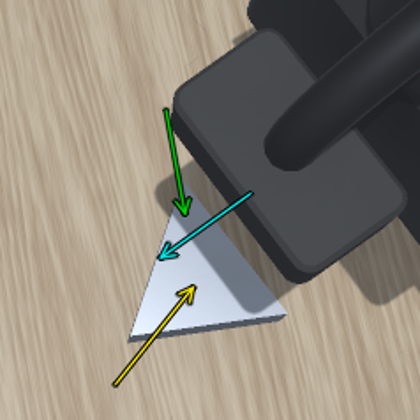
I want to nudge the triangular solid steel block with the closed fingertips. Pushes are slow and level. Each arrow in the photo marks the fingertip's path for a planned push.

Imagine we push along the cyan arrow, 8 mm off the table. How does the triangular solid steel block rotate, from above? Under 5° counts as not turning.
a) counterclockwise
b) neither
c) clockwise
a
